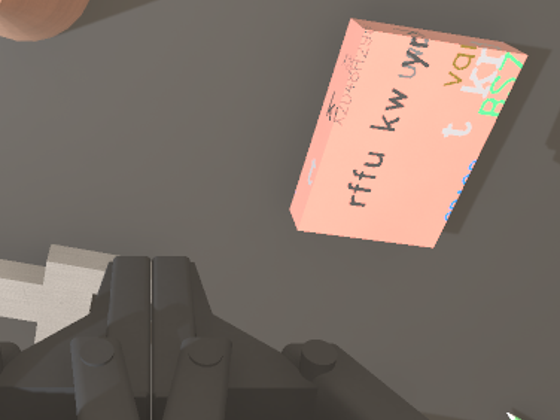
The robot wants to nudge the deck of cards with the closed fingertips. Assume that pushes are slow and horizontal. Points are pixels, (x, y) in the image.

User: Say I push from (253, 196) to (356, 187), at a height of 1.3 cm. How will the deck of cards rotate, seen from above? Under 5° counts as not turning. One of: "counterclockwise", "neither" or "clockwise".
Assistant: counterclockwise
